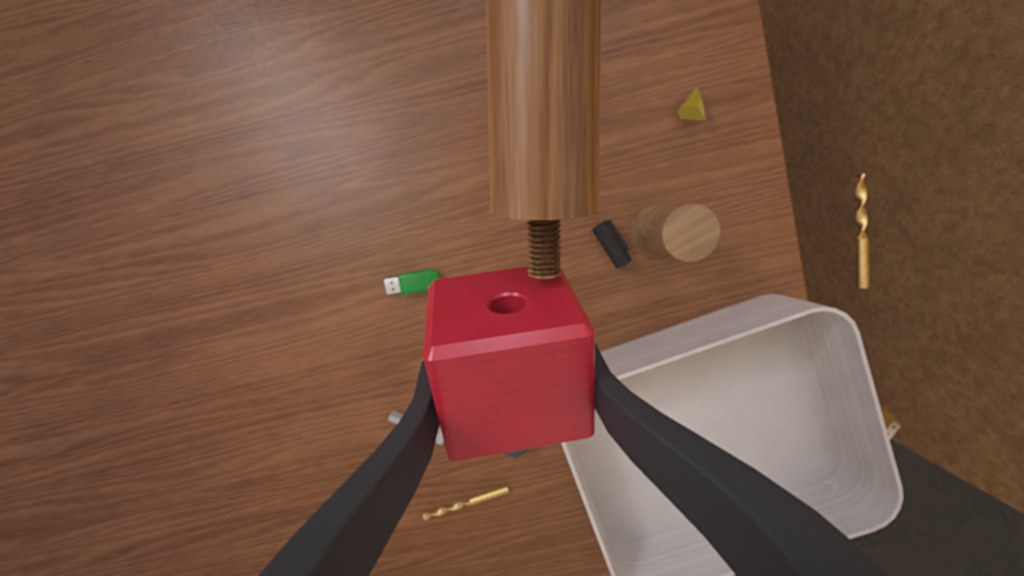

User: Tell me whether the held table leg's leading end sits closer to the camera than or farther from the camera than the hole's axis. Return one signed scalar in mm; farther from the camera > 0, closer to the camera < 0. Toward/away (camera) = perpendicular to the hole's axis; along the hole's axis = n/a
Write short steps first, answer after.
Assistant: Tip at (544, 274), hole at (507, 302)
Gap along the axis ≈ 2.7 mm
Pushed straight in, it lands at (544, 284)
Its miss has a component of 14.9 px farther from the camera
Scale that way ≈ 2.1 px/mm
Offset = 14.9 / 2.1 = 7.1 mm
=> 7.1
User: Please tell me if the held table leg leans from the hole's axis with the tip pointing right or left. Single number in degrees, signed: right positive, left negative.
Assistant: -4
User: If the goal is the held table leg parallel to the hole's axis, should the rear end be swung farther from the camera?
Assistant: no
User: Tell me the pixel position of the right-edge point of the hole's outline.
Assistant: (525, 301)
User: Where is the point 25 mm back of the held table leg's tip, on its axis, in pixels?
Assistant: (543, 165)
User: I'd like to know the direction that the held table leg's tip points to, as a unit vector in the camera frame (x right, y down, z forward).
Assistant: [0.03, 0.95, 0.33]
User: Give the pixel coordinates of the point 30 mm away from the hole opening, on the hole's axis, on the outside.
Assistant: (492, 170)
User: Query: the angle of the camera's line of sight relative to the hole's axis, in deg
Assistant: 60
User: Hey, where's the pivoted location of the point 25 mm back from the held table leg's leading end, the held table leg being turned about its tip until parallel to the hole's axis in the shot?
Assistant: (537, 169)
